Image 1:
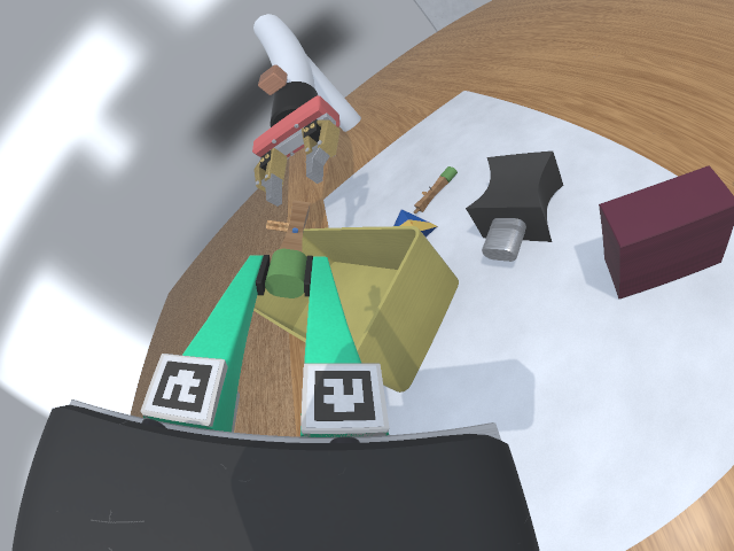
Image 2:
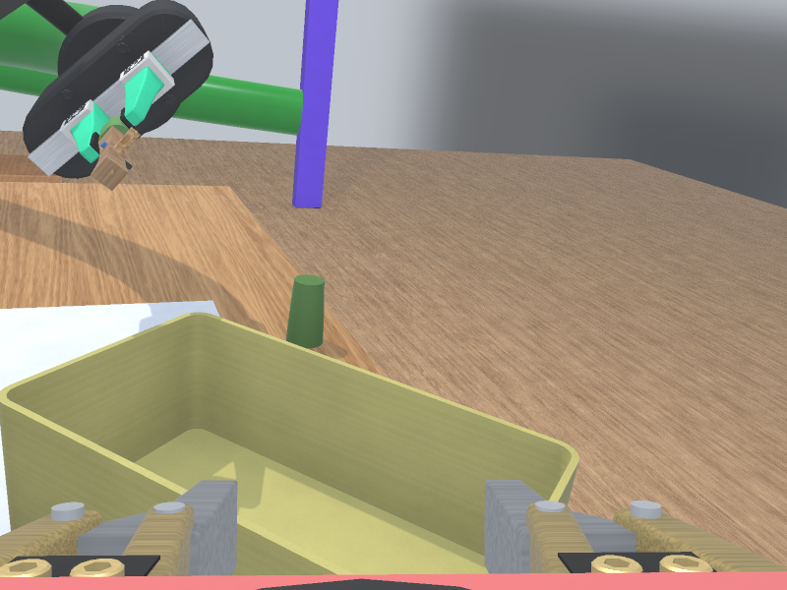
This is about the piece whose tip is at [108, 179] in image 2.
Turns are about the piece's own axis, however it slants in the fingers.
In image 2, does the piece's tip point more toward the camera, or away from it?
toward

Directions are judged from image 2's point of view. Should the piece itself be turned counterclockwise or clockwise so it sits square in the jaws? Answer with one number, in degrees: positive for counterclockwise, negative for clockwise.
-8
